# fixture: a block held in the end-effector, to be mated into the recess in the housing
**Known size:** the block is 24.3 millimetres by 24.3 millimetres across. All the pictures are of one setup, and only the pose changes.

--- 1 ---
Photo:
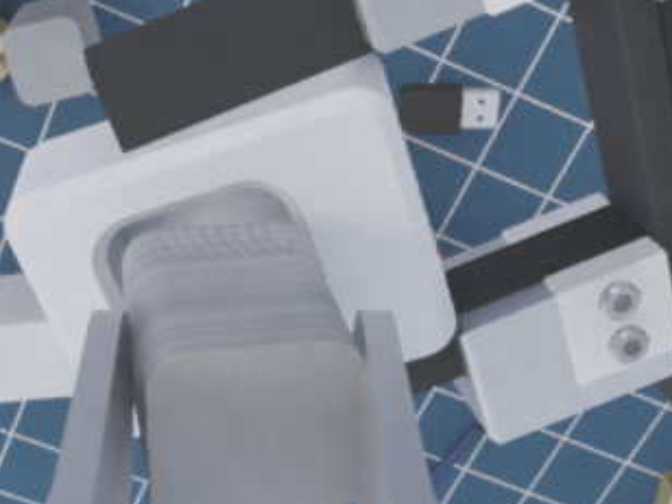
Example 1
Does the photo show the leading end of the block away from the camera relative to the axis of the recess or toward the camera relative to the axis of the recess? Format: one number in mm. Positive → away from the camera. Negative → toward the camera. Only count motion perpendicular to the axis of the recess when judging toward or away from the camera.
-0.3
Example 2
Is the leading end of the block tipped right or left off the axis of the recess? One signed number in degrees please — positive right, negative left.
-9
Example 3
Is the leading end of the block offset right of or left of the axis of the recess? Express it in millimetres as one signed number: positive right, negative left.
0.1
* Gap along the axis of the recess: 4.5 mm

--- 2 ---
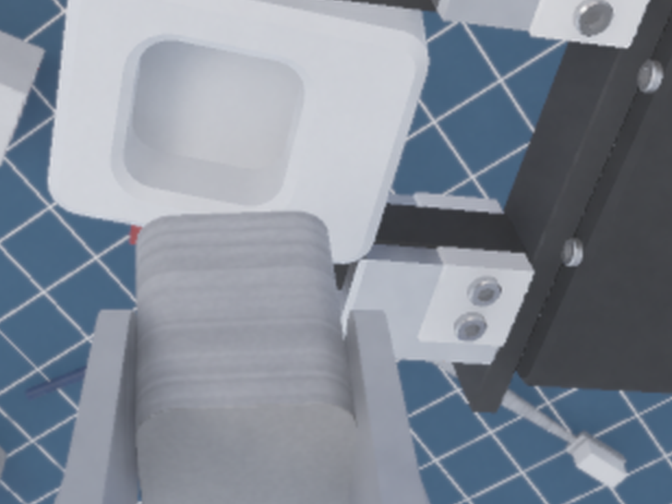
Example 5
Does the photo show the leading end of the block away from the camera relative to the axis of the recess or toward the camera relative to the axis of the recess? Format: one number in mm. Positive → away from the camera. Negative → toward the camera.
0.7
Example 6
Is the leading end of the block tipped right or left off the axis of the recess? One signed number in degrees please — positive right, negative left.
-7
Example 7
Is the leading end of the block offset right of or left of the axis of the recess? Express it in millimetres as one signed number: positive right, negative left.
5.6
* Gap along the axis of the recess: 37.2 mm

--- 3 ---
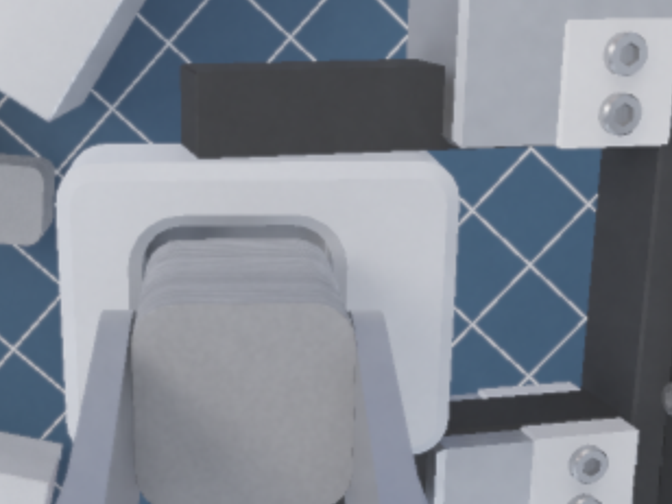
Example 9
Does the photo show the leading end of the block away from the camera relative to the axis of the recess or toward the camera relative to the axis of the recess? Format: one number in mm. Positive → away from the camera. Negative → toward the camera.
0.1
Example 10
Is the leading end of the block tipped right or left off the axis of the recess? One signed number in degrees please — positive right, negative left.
0
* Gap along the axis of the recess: 2.6 mm

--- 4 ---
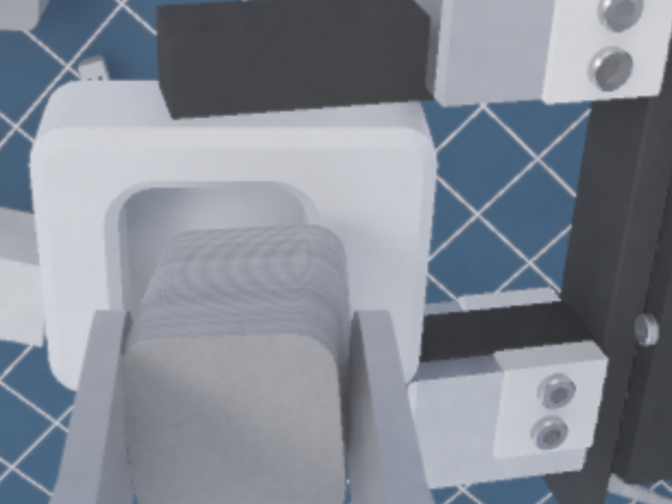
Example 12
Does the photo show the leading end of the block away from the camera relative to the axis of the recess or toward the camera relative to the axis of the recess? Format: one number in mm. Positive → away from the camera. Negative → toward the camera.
0.8
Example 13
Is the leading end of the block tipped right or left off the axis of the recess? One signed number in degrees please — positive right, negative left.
6
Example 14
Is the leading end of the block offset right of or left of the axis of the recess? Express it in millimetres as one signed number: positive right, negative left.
6.0
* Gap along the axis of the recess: 7.6 mm

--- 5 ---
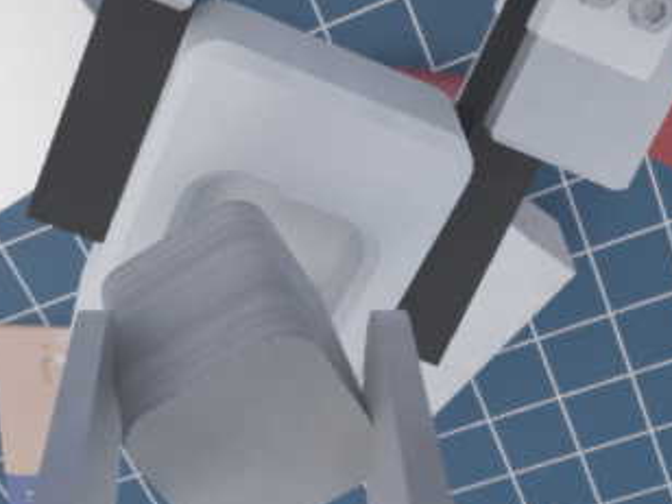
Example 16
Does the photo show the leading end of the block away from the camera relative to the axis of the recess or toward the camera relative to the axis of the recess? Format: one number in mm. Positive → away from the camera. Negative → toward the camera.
-2.7
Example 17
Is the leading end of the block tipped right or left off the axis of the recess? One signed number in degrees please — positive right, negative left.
-10
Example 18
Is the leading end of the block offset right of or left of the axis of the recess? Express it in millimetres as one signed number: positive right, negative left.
-5.7
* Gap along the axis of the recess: 10.2 mm

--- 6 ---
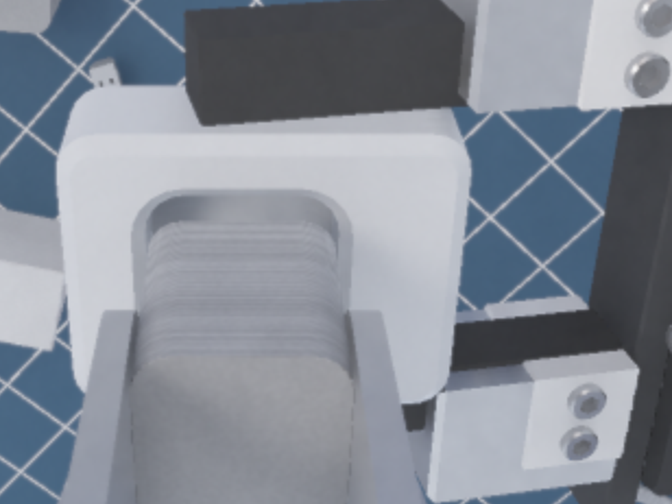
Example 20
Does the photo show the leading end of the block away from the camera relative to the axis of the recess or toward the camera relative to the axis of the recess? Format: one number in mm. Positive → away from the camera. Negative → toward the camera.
0.0
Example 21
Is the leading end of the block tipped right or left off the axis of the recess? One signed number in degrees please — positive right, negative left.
0
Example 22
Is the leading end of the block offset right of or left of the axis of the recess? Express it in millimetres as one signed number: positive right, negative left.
0.0
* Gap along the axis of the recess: 4.1 mm

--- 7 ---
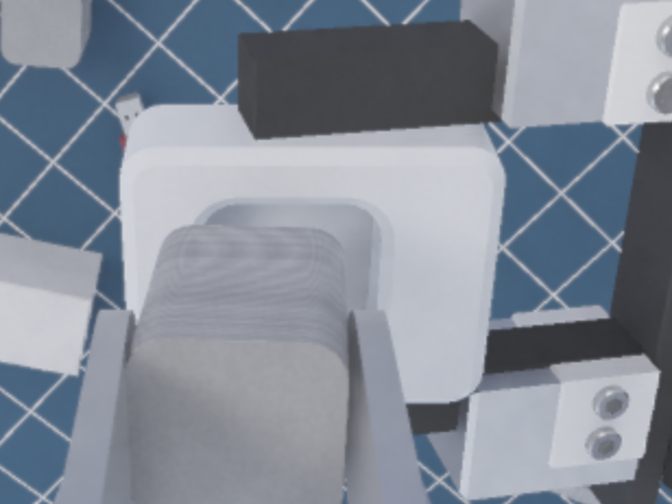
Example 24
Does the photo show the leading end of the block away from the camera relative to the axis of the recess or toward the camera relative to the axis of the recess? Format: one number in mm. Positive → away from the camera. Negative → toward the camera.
-5.0
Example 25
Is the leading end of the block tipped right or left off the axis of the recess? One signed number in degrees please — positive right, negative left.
3
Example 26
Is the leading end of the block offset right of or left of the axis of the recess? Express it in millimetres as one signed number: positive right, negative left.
-5.4
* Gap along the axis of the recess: 14.4 mm

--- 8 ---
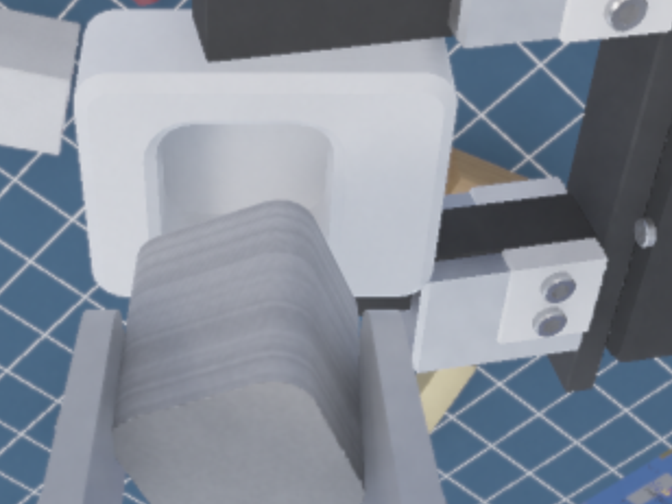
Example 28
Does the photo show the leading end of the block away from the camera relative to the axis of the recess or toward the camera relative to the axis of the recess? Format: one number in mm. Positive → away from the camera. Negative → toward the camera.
-6.0
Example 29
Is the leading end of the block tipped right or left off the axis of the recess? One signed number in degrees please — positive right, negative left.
2
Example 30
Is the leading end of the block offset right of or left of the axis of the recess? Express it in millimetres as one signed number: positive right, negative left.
0.4
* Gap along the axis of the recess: 24.6 mm
